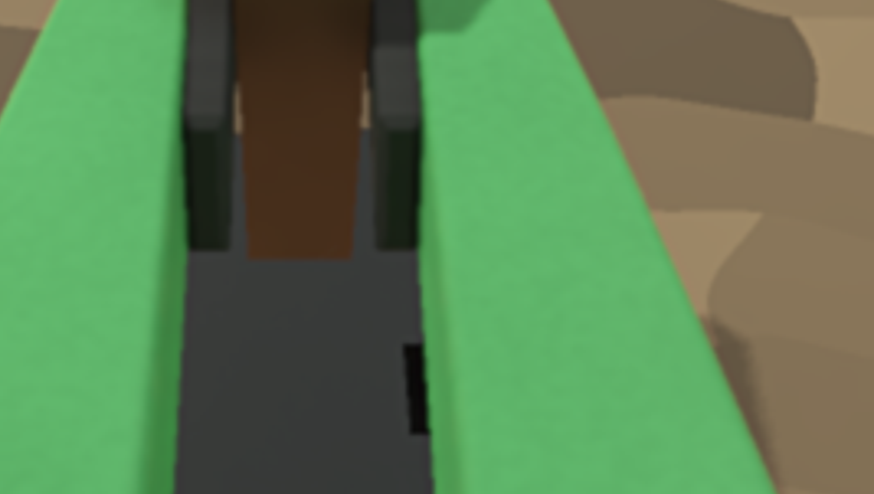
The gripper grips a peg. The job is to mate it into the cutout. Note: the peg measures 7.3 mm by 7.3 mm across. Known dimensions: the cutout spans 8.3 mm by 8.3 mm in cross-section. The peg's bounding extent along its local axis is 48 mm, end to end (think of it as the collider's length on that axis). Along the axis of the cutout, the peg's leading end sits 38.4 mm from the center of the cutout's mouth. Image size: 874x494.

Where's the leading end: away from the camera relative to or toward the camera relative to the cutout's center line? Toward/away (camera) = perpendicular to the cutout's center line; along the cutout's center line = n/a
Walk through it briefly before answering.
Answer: Leading end at (299, 212), cutout at (453, 386)
Gap along the axis ≈ 38.4 mm
Pushed straight in, it lands at (301, 390)
Its miss has a component of 20.0 px toward the camera
Scale that way ≈ 11.09 px/mm
Offset = 20.0 / 11.09 = 1.8 mm
=> Toward

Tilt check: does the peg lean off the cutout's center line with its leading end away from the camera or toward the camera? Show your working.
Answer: If it were straight, the peg would be seen about 24° from end-on
It's seen about 22° from end-on
Its back end leans 24 - 22 = 2° toward the camera, so its leading end points away from the camera
=> Away
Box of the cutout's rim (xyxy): [402, 339, 506, 435]
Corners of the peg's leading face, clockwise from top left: (254, 170), (344, 170), (346, 256), (253, 256)
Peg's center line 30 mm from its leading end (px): (301, 20)
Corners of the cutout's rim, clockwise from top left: (402, 343), (496, 339), (506, 430), (409, 435)
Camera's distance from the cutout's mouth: 18.2 cm
